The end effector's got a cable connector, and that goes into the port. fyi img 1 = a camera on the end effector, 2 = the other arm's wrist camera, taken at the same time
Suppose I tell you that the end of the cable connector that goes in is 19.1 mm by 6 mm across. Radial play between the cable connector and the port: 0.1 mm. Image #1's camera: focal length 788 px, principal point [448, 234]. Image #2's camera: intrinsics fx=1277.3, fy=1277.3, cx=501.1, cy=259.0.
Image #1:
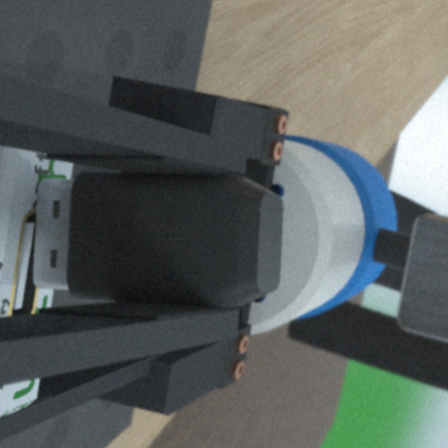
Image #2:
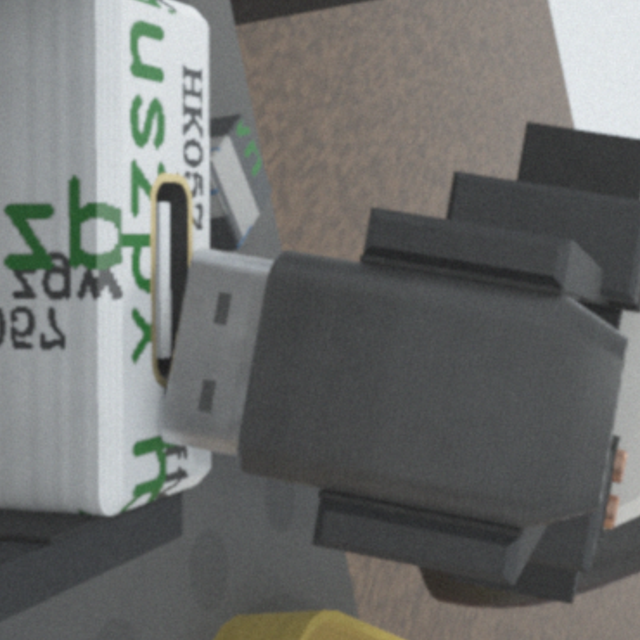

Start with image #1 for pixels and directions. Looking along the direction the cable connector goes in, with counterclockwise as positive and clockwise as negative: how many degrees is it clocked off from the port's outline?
-4°

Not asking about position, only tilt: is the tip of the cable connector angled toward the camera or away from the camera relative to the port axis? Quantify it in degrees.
Away, 10°

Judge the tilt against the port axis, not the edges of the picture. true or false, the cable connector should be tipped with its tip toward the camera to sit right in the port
true

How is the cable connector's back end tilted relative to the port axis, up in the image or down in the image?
Up

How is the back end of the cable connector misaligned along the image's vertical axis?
Tilted up
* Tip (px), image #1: [46, 233]
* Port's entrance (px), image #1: [29, 266]
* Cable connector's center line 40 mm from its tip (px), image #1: [258, 242]
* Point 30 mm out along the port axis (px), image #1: [193, 301]
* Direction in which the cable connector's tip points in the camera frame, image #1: [-0.98, -0.04, 0.22]
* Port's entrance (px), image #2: [172, 280]
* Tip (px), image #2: [185, 344]
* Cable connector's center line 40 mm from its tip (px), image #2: [589, 418]
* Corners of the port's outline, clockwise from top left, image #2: [154, 180], [187, 183], [189, 375], [155, 381]
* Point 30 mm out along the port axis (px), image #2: [462, 281]
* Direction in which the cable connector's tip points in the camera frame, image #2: [-0.98, -0.16, 0.13]
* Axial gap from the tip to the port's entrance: 1.9 mm
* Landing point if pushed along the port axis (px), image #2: [168, 344]
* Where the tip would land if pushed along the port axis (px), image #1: [36, 231]
